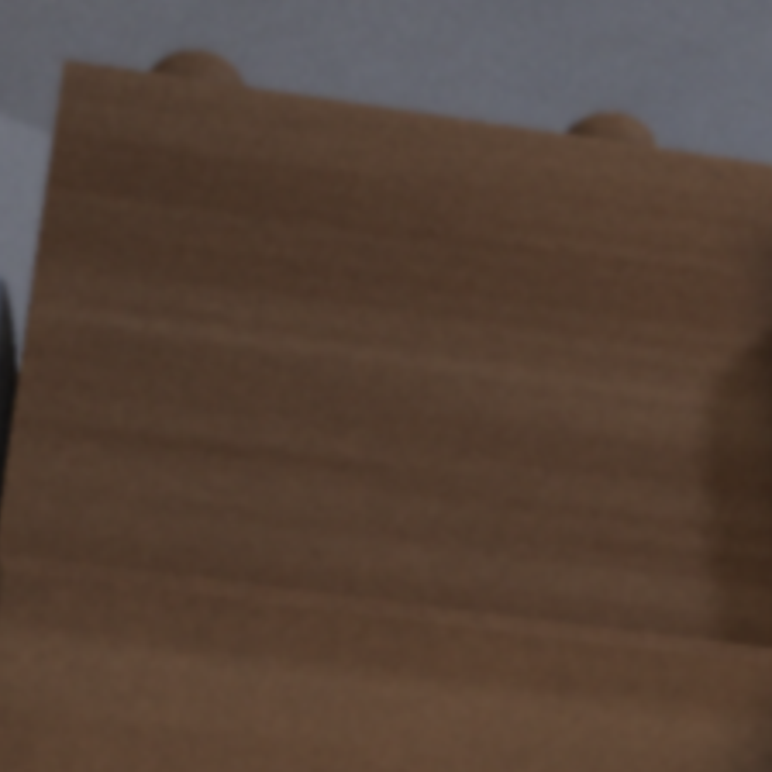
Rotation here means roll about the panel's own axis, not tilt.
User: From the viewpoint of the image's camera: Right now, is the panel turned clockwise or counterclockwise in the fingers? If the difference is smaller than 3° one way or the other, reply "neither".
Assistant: clockwise

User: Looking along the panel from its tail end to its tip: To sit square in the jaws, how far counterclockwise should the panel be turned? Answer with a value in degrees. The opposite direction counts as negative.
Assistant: 10

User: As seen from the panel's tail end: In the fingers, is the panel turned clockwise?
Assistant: yes
